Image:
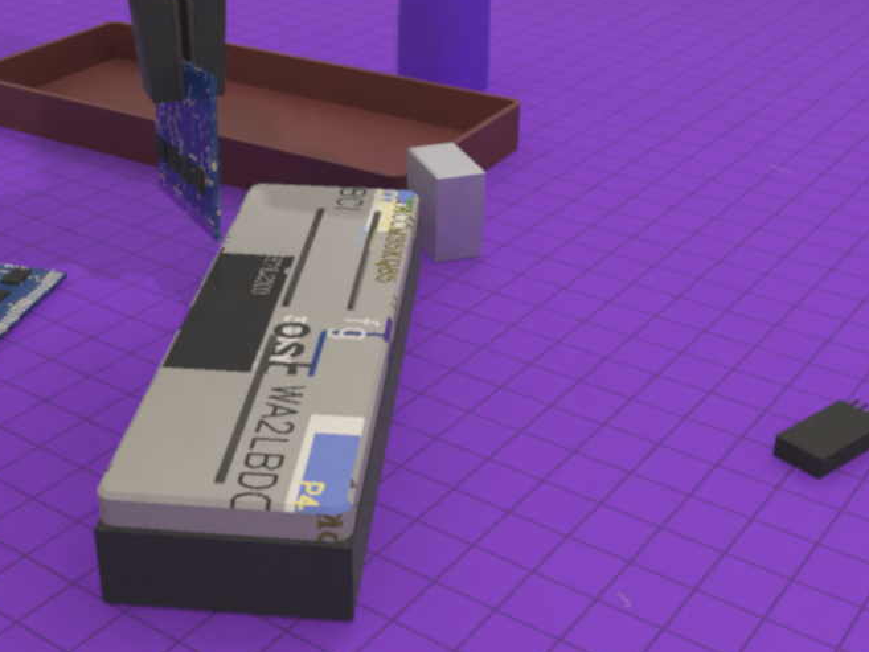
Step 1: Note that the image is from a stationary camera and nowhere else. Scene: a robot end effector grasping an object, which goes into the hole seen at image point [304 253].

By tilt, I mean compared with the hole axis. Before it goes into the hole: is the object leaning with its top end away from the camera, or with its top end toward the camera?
away

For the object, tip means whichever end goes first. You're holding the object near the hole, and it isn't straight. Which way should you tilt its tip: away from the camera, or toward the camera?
away

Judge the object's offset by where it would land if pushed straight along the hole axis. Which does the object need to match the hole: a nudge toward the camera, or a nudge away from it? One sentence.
It needs a nudge toward the camera.

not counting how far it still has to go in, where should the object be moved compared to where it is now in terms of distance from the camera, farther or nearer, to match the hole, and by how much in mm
nearer, 4.5 mm

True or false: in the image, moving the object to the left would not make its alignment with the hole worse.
False

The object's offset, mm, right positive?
-31.0 mm

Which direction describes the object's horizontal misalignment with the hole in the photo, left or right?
Left

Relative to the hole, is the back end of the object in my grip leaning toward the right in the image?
Yes

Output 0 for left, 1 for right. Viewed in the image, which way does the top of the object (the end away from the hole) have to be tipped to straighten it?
0

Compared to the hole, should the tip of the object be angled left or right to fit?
Right.
